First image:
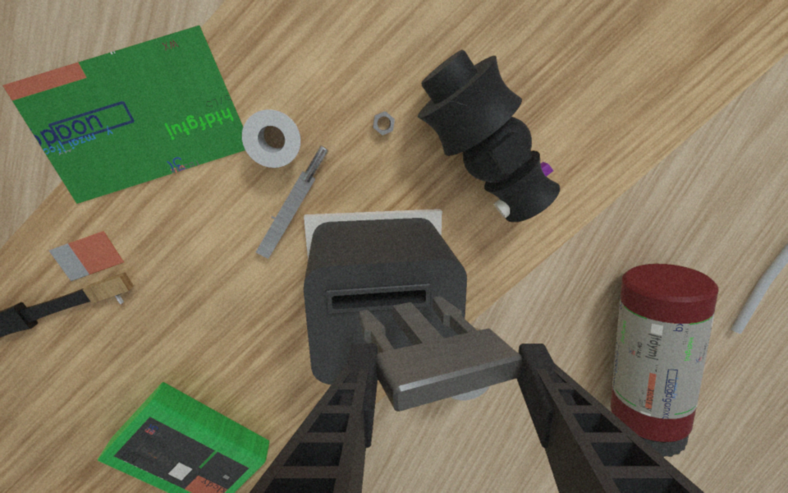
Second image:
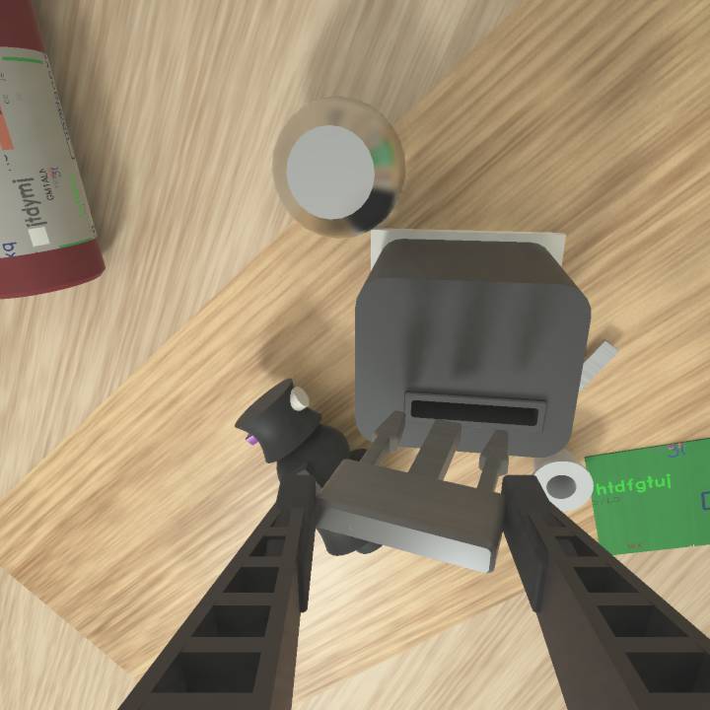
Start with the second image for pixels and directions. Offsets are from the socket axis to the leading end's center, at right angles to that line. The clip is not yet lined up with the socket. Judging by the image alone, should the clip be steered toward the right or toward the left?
Toward the right
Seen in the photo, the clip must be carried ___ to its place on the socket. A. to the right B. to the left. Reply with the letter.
A
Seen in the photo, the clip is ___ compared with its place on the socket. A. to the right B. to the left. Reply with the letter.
B
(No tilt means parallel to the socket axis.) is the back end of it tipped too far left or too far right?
left
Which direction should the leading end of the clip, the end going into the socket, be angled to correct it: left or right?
left
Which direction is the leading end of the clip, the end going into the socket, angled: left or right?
right
